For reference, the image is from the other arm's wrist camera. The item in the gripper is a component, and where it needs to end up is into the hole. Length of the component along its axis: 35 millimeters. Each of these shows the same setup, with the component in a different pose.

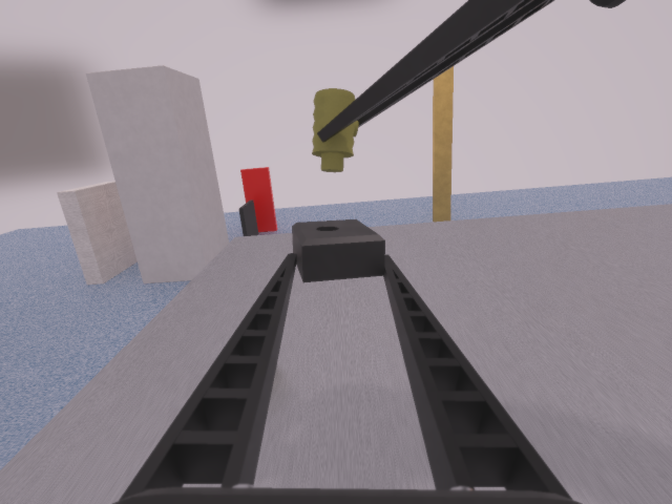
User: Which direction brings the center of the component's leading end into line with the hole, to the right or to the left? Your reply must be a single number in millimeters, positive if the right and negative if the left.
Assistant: -3

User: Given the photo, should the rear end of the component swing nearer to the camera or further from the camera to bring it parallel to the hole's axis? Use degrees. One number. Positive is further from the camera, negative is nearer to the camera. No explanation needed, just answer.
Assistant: -11

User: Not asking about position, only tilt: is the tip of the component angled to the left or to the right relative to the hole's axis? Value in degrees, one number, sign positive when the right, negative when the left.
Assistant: -3
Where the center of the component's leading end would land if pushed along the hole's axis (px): [332, 228]

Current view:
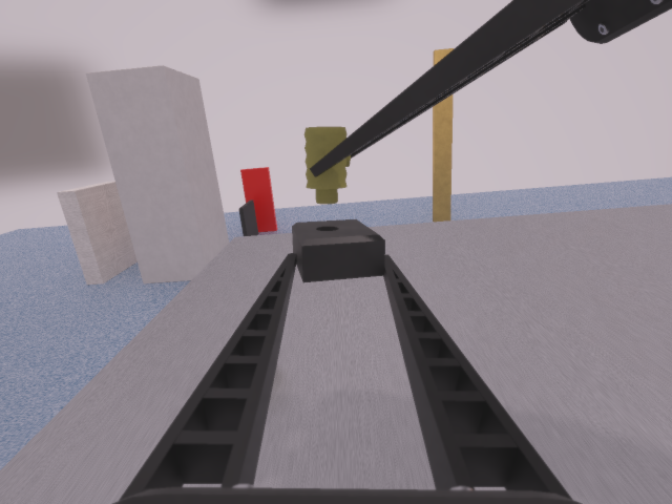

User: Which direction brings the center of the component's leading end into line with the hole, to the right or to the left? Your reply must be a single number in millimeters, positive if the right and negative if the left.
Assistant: 0

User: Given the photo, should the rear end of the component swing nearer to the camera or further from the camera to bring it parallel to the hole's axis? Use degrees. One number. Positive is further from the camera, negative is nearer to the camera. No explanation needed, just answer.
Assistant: 0

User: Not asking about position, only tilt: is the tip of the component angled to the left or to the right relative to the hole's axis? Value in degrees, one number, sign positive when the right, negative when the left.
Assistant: 0
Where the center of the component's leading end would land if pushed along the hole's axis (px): [327, 228]

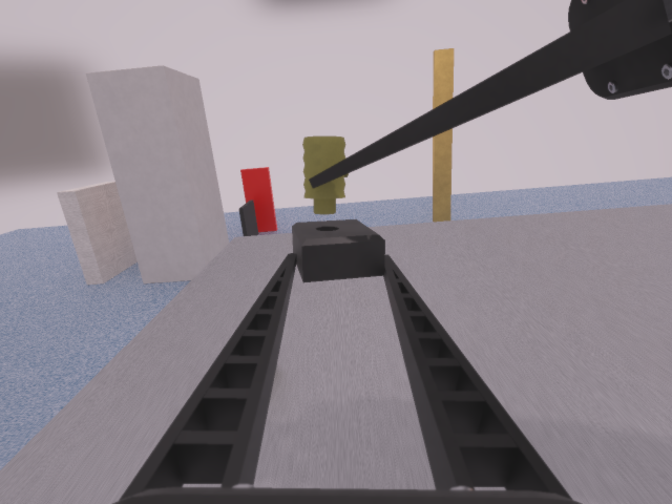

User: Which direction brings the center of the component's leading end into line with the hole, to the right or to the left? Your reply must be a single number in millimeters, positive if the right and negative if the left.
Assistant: 1

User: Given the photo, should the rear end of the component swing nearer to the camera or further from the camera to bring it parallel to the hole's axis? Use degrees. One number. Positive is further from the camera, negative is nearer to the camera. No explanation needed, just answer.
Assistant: -3

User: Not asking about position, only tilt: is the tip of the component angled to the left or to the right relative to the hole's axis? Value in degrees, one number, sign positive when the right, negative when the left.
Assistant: -1
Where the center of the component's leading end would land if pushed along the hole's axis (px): [325, 230]

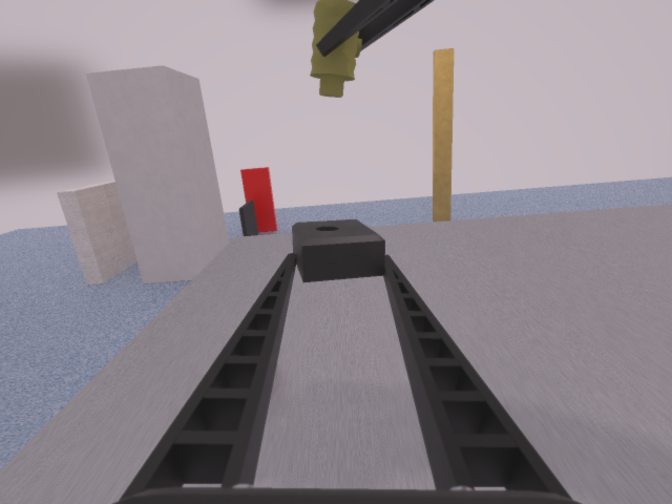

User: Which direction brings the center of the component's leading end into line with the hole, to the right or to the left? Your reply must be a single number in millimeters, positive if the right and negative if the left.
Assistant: -3

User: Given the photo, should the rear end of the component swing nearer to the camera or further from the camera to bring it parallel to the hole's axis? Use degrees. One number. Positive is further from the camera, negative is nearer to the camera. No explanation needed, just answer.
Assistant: 2

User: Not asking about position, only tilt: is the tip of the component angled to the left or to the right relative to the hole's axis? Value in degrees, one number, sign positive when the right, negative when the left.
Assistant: -6
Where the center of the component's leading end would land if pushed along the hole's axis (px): [332, 228]

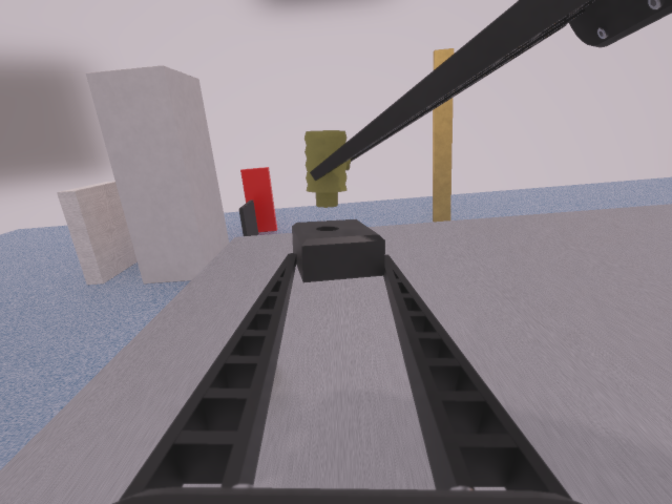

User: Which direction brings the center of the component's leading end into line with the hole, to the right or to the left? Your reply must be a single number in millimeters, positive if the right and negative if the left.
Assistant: 0

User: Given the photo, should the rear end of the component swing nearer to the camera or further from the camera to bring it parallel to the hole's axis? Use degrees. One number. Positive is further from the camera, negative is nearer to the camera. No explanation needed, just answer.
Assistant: 0

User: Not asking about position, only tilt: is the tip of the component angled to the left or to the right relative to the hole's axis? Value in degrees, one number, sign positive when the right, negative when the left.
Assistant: 0
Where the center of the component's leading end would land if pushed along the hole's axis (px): [327, 228]

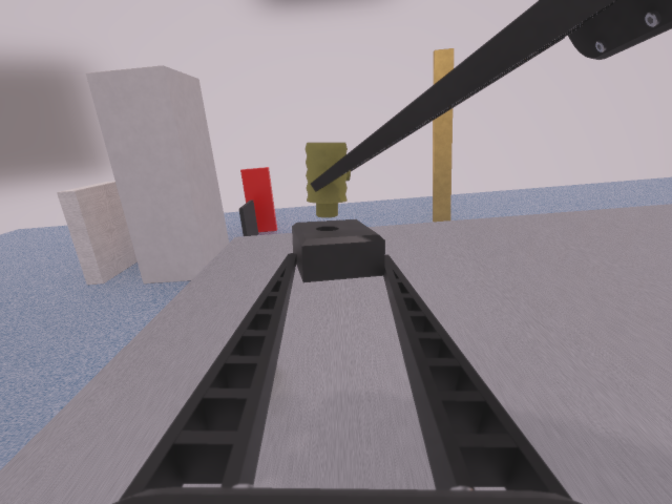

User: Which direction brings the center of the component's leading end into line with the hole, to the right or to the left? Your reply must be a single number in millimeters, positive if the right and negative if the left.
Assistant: 0

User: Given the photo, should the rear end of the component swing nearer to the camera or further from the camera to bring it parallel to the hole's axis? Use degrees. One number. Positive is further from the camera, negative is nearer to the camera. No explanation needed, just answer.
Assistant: 0

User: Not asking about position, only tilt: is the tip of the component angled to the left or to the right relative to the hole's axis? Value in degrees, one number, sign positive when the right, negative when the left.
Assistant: 0
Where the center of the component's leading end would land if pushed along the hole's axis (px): [327, 228]

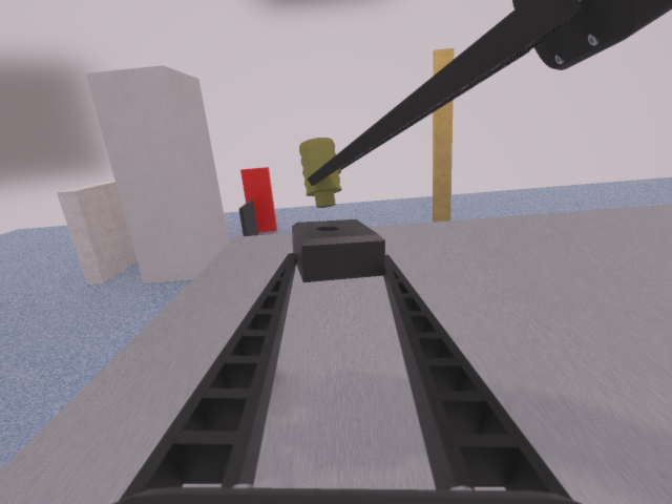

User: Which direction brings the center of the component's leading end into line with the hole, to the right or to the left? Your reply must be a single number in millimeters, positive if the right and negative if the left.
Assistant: 0

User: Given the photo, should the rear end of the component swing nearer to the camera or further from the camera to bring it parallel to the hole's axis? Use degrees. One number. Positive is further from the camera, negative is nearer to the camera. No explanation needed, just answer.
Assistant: -16

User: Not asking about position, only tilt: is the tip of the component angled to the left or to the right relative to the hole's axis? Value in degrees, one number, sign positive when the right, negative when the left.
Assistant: 8
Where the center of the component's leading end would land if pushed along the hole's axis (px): [326, 220]
